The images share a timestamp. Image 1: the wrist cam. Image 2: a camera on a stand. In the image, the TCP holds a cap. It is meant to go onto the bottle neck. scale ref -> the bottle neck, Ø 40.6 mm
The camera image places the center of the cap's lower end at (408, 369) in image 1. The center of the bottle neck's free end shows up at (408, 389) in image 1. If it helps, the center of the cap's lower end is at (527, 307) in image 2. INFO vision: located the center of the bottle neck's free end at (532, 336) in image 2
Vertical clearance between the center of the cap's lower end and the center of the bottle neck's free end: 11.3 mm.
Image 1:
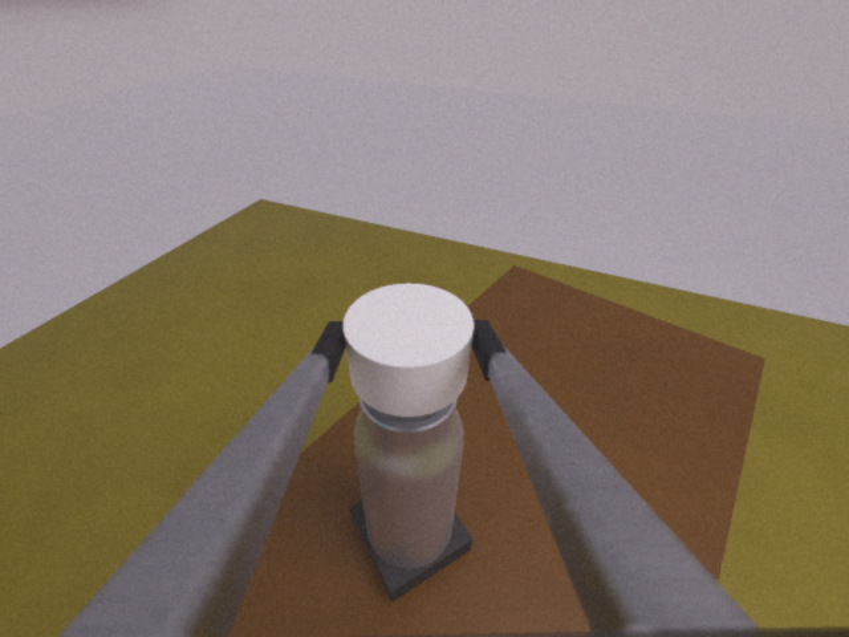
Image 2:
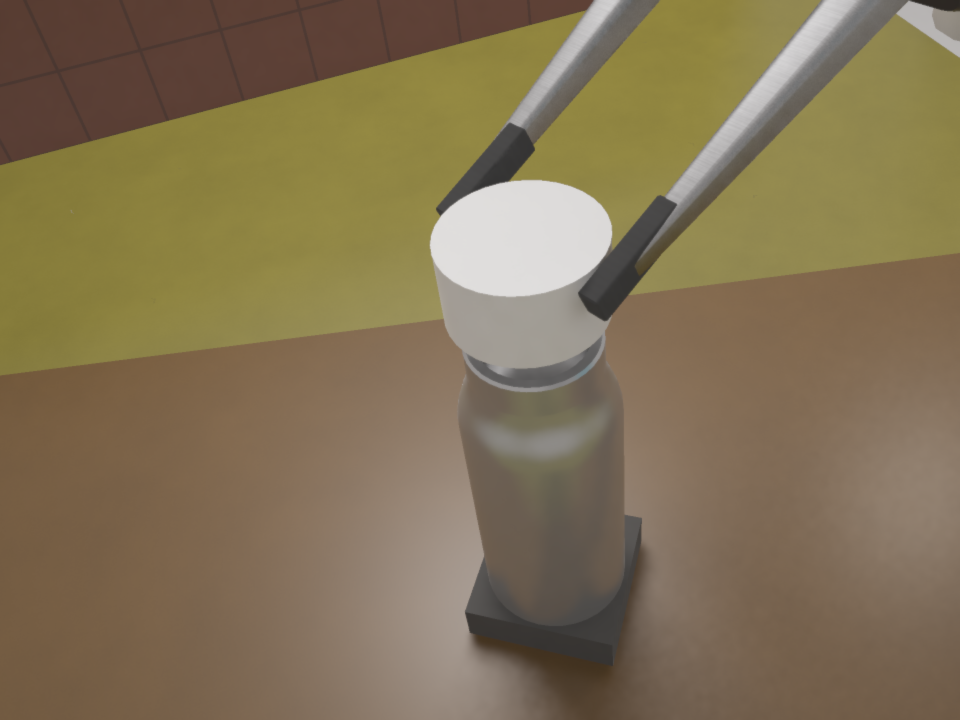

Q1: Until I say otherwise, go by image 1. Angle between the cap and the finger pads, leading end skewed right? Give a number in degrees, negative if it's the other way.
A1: 0

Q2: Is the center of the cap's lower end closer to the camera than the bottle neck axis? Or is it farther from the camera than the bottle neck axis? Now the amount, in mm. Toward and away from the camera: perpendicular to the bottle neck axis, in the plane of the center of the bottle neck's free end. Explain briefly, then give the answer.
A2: Image 1: leading end at (408, 369), bottle neck at (408, 389)
Image 2: leading end at (527, 307), bottle neck at (532, 336)
Let g be the gap along the axis, d the offset away from image 1's camera, and s the offset to the right in image 1
s ≈ 0.3 mm
In image 1 it looks 7.8 mm out along the axis: 0.66 g + 0.75 d = 7.8
In image 2 it looks 8.0 mm out along the axis: 0.71 g - 0.46 d + 0.53 s = 8.0
Solving: g = 11.3 mm, d = 0.4 mm
Final answer: Farther, 0.4 mm
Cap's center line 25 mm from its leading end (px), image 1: (408, 321)
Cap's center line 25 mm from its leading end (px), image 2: (520, 235)
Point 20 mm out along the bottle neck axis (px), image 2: (527, 283)
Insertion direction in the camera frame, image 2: [0.11, 0.69, 0.72]
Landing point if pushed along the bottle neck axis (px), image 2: (530, 336)
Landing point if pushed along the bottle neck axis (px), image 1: (409, 388)
